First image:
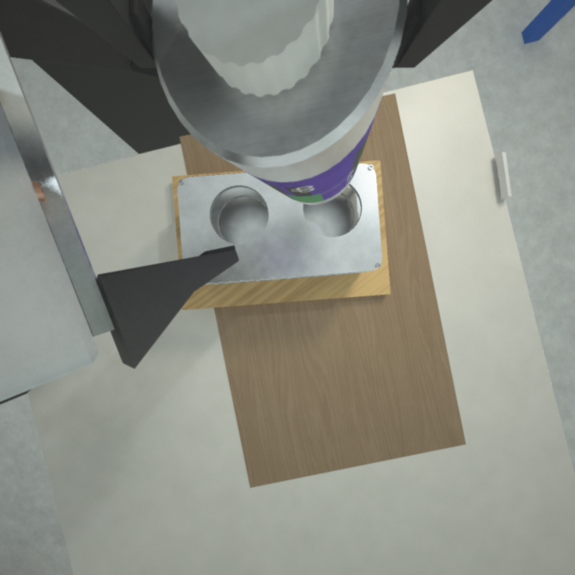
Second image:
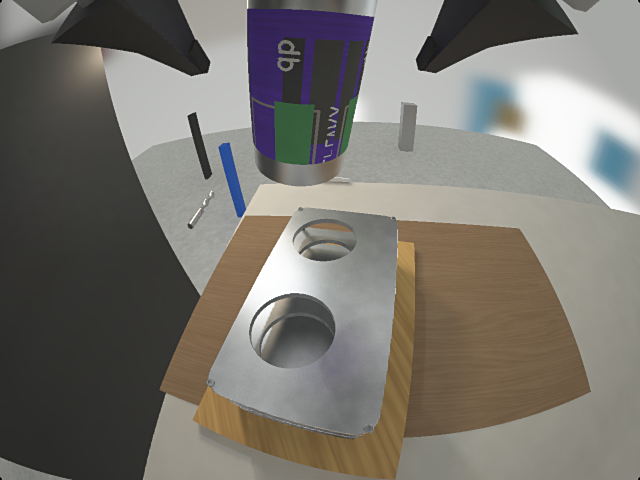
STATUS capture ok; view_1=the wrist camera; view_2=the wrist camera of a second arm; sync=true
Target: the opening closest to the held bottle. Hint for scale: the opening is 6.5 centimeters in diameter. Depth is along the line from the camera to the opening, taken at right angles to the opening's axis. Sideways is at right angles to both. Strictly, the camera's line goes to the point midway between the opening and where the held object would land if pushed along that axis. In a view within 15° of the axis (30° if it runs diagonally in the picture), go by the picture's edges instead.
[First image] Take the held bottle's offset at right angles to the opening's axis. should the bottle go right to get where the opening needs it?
yes
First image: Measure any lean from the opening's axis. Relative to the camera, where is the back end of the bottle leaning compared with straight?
Toward the camera
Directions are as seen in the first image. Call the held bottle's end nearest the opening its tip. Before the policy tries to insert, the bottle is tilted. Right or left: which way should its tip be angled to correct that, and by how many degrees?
Left, 5 degrees
